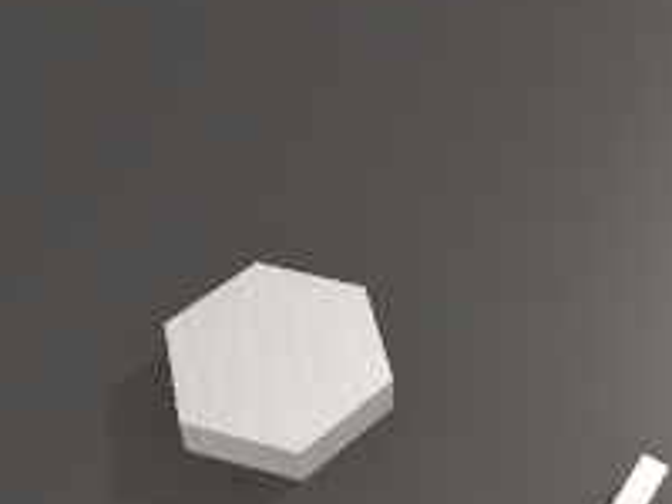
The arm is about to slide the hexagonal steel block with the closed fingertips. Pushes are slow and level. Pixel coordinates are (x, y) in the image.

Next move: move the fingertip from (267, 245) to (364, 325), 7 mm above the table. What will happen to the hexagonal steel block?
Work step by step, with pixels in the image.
In the image, it goes mostly right.
The center of mass is at (278, 365).
The push's line passes above the center of mass.
Pushing right, above the center of mass, turns it clockwise.
Answer: It slides, and turns clockwise by about 25° (seen from above).
